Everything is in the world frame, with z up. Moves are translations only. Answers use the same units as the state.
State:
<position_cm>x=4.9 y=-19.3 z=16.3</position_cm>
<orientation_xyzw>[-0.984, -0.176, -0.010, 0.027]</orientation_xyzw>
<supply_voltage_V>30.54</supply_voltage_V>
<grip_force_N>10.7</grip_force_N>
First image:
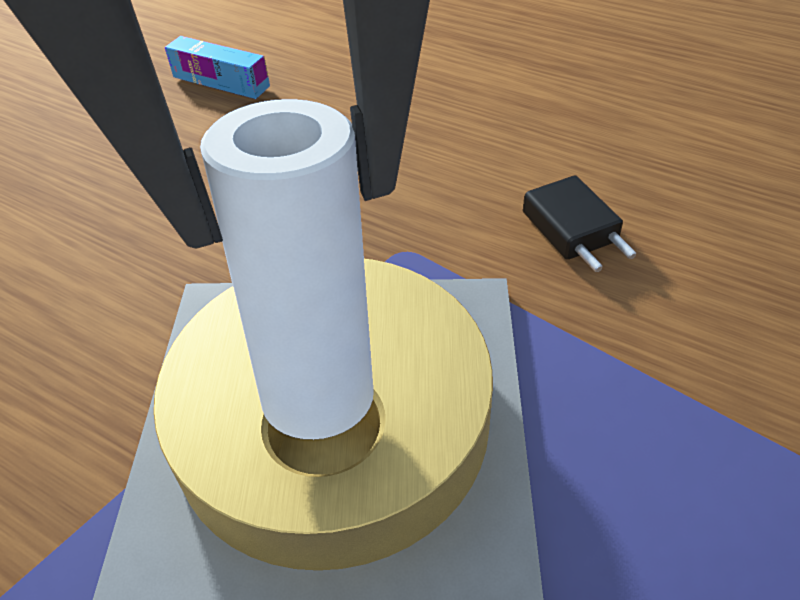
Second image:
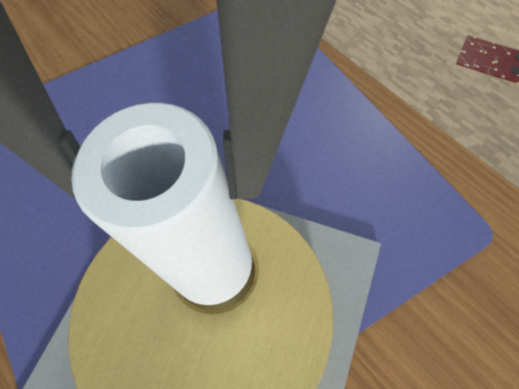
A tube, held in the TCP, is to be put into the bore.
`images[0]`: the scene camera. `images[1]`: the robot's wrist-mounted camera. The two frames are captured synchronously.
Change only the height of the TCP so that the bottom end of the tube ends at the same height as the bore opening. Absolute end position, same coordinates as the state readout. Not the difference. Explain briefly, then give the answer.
Now at x=4.9 y=-19.3 z=16.3
Move by x=0.0 y=0.0 z=-1.4
x: 4.9 + 0.0 = 4.9
y: -19.3 + 0.0 = -19.3
z: 16.3 - 1.4 = 14.9
Answer: x=4.9 y=-19.3 z=14.9
